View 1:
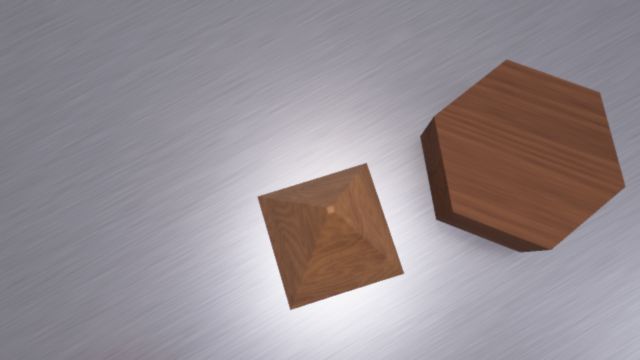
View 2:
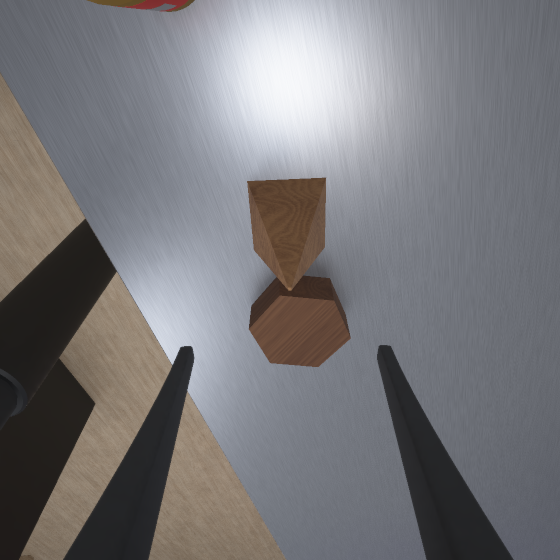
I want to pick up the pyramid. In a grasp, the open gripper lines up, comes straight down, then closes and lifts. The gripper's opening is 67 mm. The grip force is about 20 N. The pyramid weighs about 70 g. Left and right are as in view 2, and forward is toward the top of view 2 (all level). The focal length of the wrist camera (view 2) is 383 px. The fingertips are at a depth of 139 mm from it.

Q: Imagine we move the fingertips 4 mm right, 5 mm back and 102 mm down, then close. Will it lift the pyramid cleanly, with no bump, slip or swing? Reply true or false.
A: false

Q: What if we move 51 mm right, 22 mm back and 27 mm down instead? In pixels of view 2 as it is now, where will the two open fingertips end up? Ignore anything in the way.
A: [324, 345] and [472, 345]

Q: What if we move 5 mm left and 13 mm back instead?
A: [185, 376] and [360, 375]
